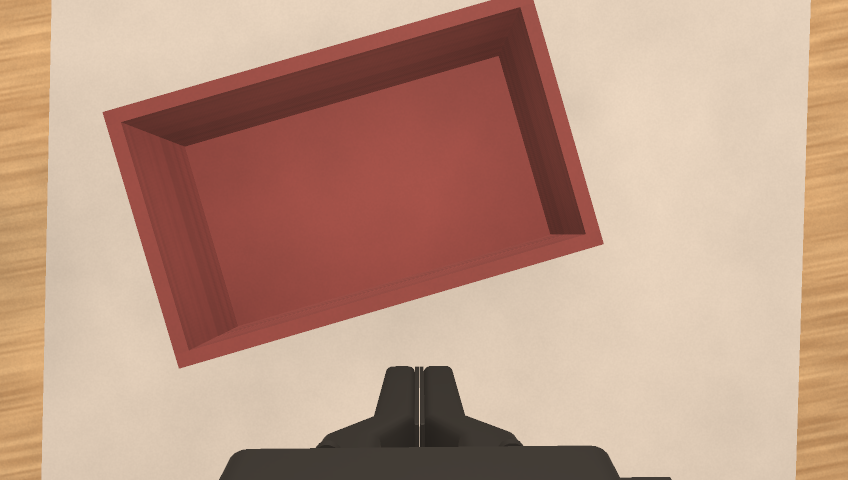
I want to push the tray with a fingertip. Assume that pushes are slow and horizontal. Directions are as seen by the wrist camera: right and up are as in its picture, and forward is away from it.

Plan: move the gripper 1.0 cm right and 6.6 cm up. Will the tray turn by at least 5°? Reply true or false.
true
